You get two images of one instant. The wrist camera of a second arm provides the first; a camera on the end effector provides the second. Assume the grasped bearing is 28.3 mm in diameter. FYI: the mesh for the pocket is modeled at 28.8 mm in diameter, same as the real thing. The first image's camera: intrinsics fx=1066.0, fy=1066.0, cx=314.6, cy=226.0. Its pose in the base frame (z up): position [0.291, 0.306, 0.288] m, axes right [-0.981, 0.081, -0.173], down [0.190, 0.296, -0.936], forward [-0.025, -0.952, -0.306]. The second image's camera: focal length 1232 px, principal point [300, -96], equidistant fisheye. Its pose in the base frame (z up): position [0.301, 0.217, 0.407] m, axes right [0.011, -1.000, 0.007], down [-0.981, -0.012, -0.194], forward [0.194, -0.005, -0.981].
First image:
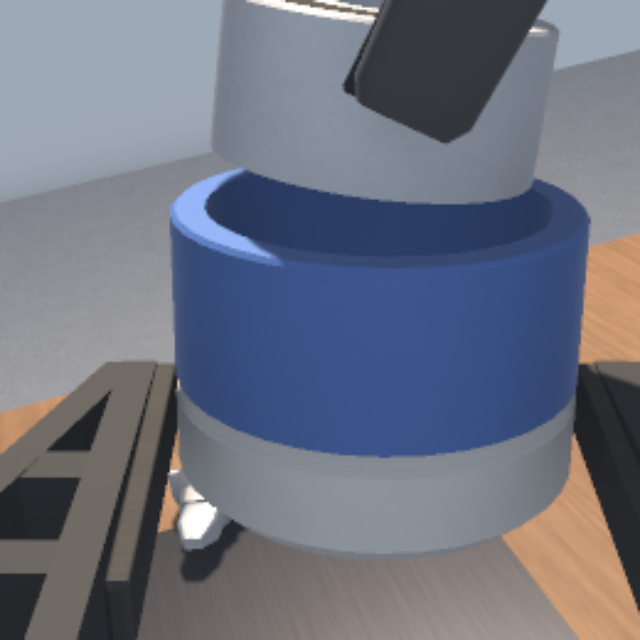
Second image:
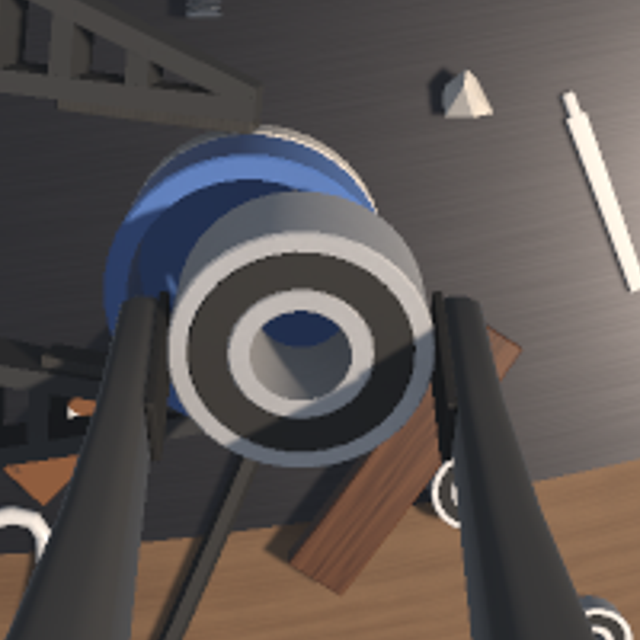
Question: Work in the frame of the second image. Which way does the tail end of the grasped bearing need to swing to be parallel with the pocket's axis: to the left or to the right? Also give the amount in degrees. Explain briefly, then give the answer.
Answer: Leading end at [300, 306]
10 mm back along its center line: [300, 343]
If it were straight, that would be at [301, 334]
The difference has a component of 0.7 px to the left
At about 9.36 px/mm, that's 0.7 / 9.36 = 0.1 mm
Its tail end leans asin(0.1 / 10) = 1° that way, so its leading end points to the right
Final answer: right, 1°
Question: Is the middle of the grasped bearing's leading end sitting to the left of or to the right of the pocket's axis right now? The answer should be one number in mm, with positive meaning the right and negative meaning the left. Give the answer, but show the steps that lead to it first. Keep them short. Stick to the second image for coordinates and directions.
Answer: Leading end at [300, 306], pocket at [249, 298]
Gap along the axis ≈ 2.4 mm
Pushed straight in, it lands at [300, 299]
Its miss has a component of 51.3 px to the right
Scale that way ≈ 8.59 px/mm
Offset = 51.3 / 8.59 = 6.0 mm
Final answer: 6.0
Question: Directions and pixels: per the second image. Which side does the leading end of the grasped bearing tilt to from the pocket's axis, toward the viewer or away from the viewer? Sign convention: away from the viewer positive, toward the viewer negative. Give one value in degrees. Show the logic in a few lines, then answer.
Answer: If it were straight, the grasped bearing would be seen about 18° from end-on
It's seen about 24° from end-on
Its tail end leans 24 - 18 = 6° away from the viewer, so its leading end points toward the viewer
Final answer: -6
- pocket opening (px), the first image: [378, 201]
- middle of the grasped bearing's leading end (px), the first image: [370, 156]
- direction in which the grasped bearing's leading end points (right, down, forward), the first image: [-0.11, 0.95, 0.29]
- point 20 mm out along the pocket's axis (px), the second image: [243, 356]
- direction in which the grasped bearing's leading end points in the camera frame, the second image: [0.00, -0.09, 1.00]
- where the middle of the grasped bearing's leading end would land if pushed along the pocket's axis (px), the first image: [370, 183]
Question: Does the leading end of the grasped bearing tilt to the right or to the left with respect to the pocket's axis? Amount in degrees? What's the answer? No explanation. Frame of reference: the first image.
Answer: left, 6°
